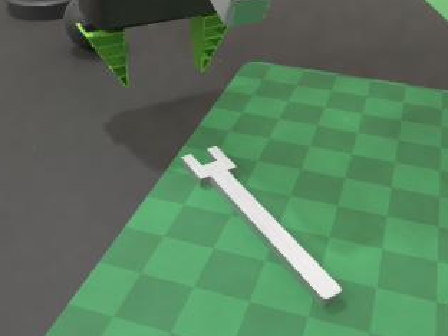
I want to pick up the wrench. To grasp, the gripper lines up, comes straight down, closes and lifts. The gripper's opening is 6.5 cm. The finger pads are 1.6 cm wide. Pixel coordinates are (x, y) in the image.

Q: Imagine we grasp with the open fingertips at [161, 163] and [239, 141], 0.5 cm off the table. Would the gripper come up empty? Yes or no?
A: No
